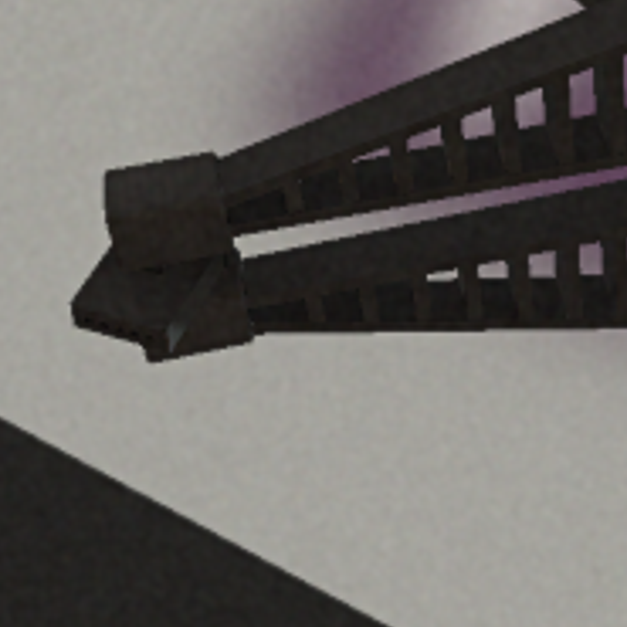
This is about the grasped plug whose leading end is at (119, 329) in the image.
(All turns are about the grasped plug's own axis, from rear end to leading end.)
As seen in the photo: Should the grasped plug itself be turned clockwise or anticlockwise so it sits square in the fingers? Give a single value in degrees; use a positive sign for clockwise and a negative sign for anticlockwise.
-8
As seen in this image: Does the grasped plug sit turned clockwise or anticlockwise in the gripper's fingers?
Clockwise
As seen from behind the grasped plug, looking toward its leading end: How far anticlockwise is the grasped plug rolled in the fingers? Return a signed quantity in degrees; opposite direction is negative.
8
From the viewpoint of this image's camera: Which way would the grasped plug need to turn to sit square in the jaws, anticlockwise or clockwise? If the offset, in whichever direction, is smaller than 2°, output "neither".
Anticlockwise
